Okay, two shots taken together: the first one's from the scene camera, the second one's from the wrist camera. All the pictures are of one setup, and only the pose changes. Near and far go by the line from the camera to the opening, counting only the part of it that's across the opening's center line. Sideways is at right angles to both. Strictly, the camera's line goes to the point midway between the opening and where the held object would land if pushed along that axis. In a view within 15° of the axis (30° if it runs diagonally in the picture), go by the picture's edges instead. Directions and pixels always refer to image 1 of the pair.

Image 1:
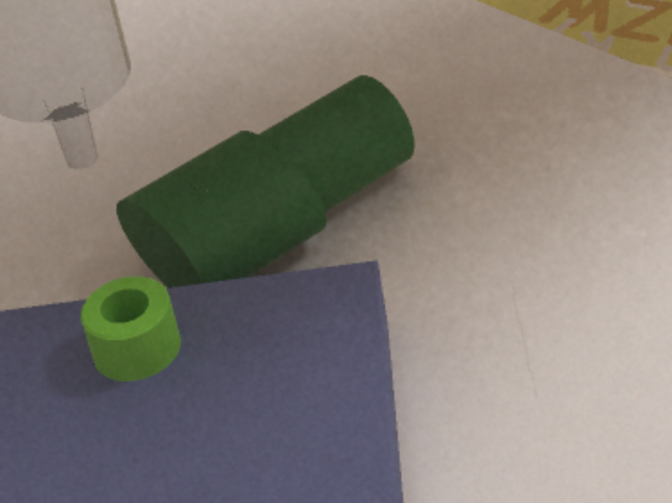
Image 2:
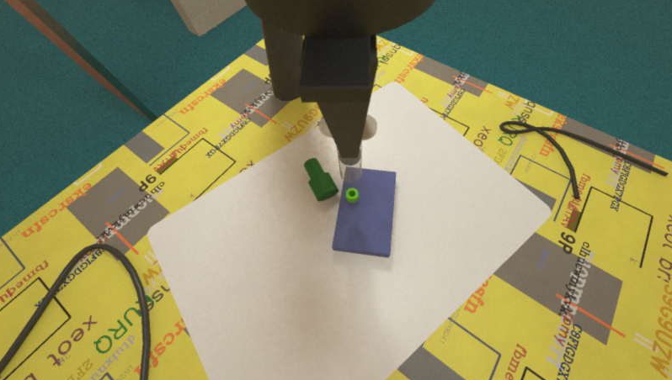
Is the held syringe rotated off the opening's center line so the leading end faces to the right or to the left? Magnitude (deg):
0°

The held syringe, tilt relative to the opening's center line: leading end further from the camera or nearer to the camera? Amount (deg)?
0°

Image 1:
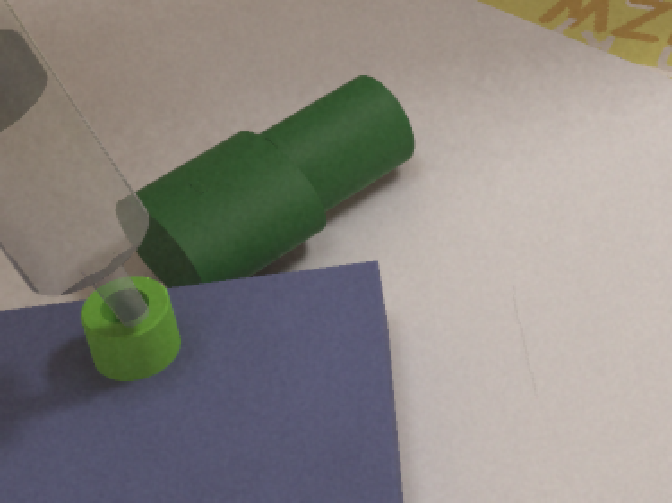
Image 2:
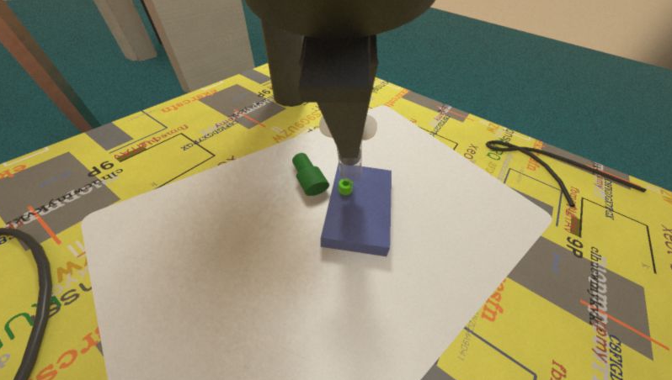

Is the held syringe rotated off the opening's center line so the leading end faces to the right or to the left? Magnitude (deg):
right, 15°

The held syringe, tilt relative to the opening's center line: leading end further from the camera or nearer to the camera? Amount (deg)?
nearer, 8°

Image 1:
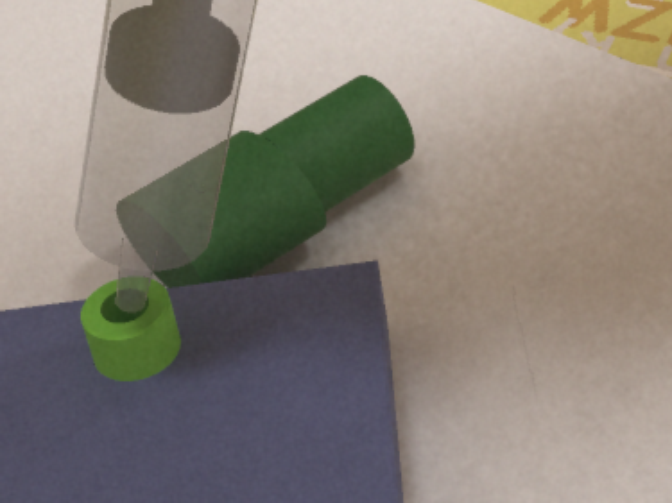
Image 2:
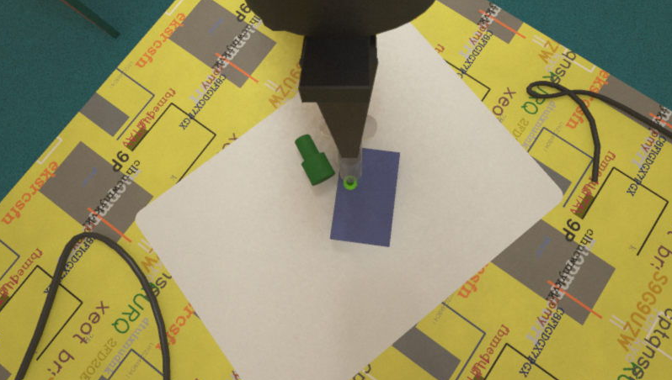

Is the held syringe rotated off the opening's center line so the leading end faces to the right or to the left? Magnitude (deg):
left, 18°

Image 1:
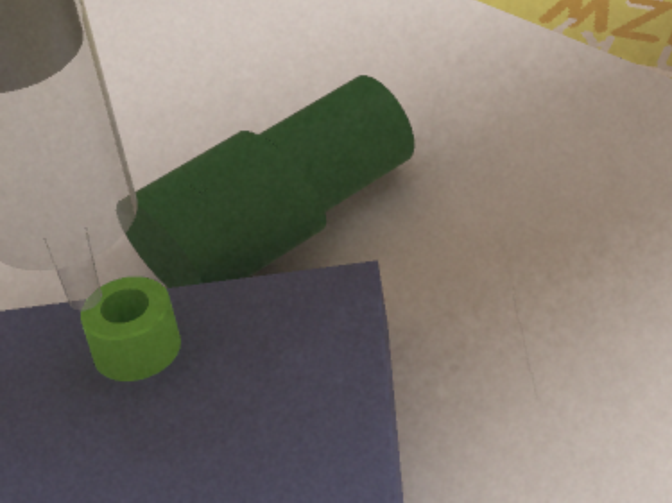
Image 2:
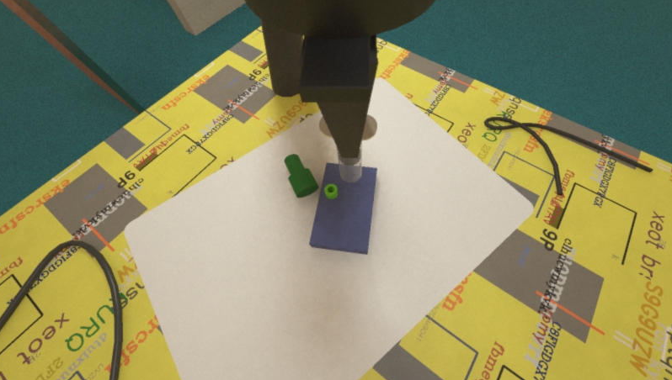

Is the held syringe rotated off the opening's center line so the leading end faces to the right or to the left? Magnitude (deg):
0°

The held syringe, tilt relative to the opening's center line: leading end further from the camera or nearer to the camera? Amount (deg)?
0°

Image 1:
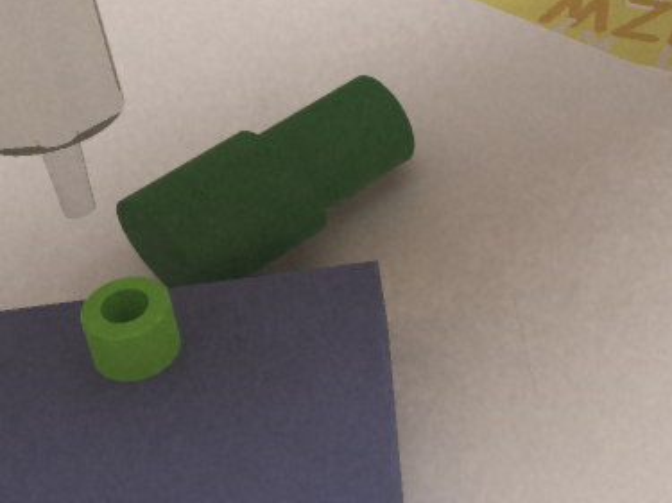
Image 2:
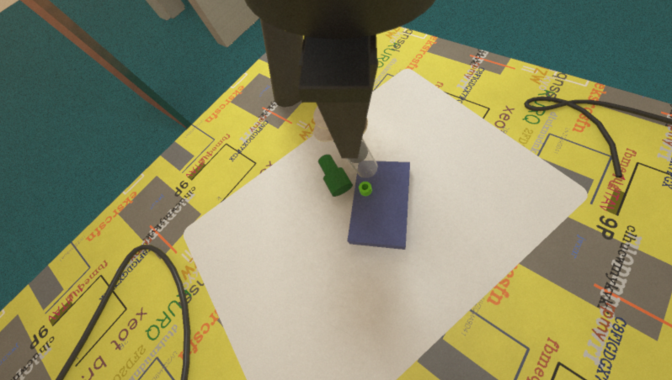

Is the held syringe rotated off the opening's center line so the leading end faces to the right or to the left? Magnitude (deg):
right, 1°

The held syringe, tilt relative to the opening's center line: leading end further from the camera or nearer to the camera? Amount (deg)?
nearer, 10°
